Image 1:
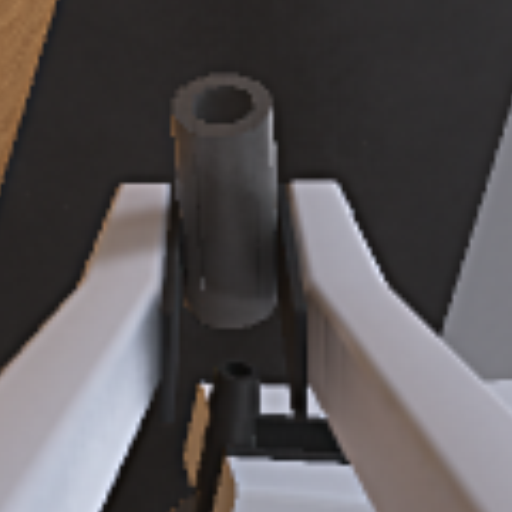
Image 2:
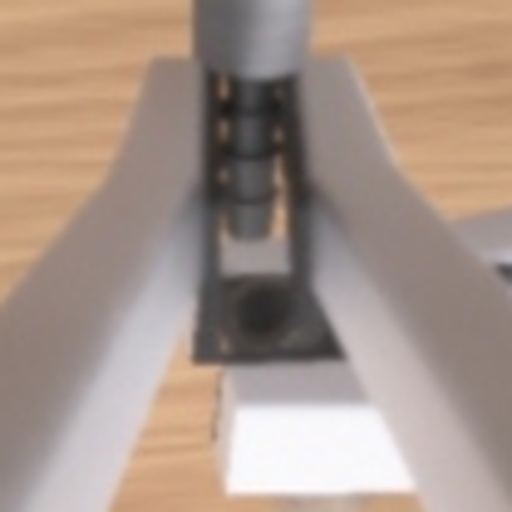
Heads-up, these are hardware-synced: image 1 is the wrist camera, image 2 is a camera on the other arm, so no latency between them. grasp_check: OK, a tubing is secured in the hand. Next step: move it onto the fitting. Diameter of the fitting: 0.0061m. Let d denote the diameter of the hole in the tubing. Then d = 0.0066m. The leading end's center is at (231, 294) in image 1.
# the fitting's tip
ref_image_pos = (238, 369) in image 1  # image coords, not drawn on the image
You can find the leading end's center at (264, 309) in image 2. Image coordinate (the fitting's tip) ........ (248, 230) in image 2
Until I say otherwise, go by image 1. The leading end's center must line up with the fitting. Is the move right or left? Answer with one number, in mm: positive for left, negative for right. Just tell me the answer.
-1.8
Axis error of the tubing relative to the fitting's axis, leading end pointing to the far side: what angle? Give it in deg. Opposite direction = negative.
19
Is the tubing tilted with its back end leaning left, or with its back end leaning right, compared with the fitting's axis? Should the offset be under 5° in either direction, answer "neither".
left
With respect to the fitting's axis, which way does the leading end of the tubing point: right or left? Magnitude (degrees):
8° right
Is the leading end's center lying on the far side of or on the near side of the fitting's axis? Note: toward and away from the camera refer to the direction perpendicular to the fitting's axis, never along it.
near side
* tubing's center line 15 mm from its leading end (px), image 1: (226, 187)
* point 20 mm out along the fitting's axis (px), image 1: (259, 200)
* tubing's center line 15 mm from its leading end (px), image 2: (299, 418)
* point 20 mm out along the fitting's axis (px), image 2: (245, 417)
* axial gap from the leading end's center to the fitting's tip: 9.7 mm
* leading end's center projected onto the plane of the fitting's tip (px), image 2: (265, 218)
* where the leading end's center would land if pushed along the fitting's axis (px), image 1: (221, 378)
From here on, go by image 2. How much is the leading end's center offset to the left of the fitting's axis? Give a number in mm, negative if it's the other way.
-1.7
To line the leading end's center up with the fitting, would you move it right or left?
left
